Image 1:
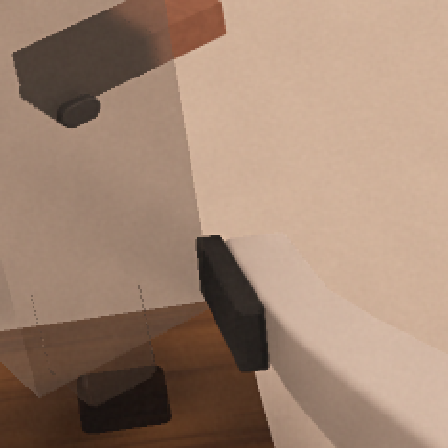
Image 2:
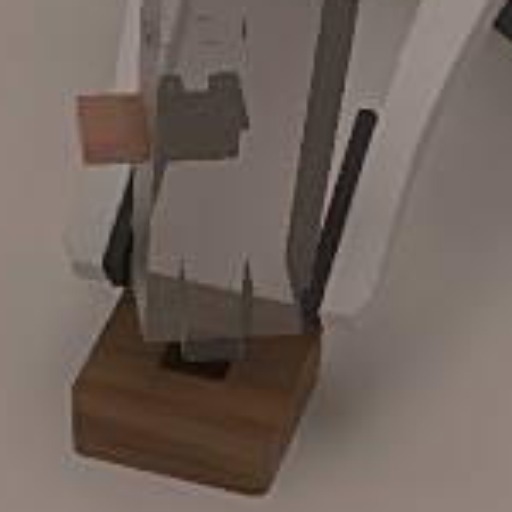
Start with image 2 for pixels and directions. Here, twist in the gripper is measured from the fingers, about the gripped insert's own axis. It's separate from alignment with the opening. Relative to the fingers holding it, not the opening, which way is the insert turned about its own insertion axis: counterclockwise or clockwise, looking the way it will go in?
Counterclockwise

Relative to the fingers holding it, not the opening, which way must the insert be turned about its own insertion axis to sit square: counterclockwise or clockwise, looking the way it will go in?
Clockwise

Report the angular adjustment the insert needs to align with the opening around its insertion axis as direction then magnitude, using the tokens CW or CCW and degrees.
CW 27

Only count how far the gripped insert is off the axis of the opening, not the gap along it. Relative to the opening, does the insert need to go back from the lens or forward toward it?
Back from the lens, 1 mm.

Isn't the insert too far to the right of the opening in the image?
Yes

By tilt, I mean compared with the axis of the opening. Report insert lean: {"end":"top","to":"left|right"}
{"end":"top","to":"right"}

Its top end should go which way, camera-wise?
Away from the camera.

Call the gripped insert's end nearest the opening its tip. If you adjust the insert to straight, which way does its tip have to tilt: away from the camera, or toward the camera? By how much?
Toward the camera, 5 degrees
